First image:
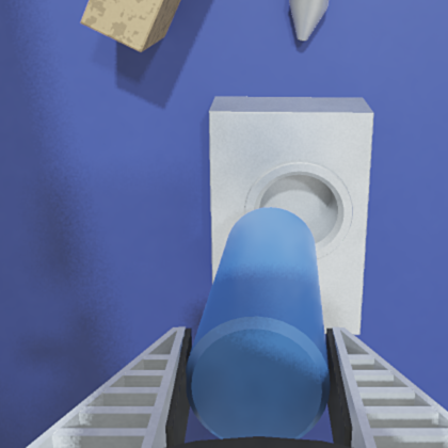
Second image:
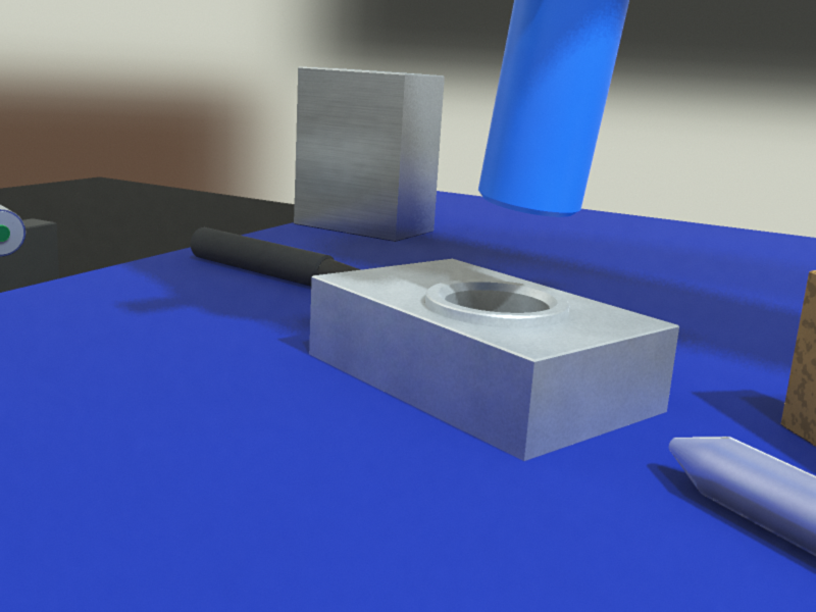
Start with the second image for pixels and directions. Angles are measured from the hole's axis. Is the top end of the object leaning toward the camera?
Yes

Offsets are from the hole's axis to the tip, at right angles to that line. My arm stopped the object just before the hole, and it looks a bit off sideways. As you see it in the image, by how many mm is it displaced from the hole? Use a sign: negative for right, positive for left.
-6.2 mm

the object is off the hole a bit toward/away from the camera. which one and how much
away, 8.6 mm

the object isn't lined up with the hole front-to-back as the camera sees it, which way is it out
back, away from the camera

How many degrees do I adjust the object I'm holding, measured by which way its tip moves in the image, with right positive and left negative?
6°

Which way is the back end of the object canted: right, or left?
It's canted right.
